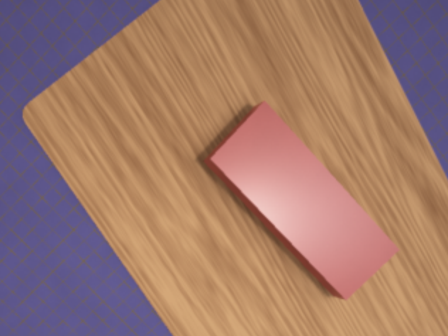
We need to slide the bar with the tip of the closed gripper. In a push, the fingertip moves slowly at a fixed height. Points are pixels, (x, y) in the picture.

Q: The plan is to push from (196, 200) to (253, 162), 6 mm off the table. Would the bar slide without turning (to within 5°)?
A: No
